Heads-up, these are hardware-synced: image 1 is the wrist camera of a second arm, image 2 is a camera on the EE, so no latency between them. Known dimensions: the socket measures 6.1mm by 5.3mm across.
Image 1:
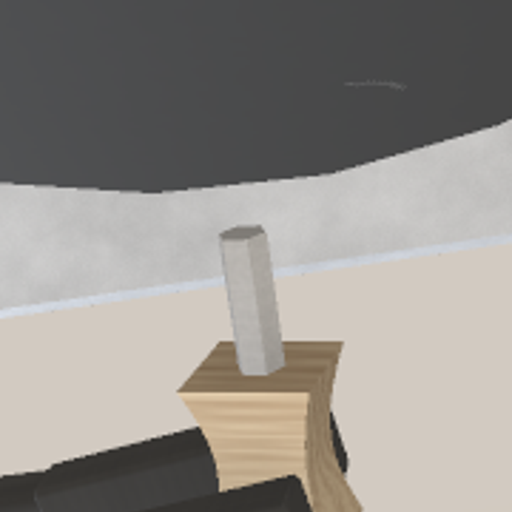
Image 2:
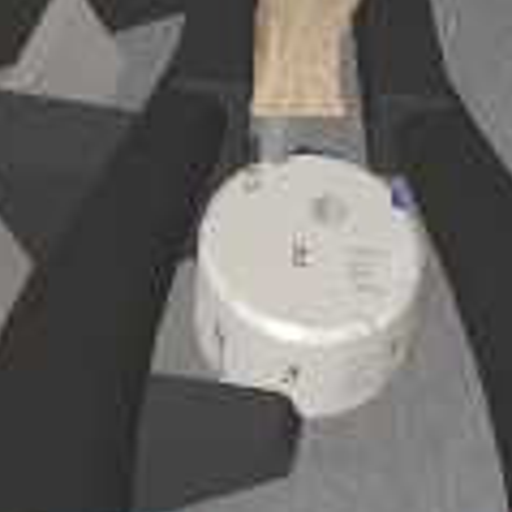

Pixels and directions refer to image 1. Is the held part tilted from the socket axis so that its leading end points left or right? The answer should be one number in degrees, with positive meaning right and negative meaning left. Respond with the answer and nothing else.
-1

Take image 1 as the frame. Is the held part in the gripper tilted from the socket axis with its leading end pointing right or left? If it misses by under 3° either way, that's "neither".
neither

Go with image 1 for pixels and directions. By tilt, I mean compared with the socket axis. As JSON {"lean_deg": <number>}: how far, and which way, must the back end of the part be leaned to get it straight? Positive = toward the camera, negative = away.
{"lean_deg": 2}

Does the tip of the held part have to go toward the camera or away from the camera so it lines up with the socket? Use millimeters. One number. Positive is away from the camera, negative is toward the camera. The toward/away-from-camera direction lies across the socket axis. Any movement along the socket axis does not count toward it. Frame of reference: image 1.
8.4

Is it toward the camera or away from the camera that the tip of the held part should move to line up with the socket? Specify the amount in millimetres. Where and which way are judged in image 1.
away, 8.4 mm

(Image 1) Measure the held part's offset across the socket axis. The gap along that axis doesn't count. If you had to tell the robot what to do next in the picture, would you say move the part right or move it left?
I'd say move it right.

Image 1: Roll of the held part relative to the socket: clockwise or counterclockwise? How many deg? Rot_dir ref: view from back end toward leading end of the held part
counterclockwise, 8°

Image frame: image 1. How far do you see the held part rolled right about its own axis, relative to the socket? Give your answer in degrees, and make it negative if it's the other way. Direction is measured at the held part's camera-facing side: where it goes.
-8
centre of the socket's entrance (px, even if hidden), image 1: (256, 85)
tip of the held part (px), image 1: (241, 232)
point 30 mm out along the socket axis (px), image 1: (288, 363)
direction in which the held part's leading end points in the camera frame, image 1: [-0.14, -0.87, -0.48]
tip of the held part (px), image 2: (275, 152)
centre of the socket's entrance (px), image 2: (328, 209)
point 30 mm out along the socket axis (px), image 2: (350, 58)
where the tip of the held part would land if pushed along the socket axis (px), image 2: (269, 212)
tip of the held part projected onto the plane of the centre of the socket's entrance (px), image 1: (225, 104)

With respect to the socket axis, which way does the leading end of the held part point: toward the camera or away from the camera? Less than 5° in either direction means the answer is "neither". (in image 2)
neither
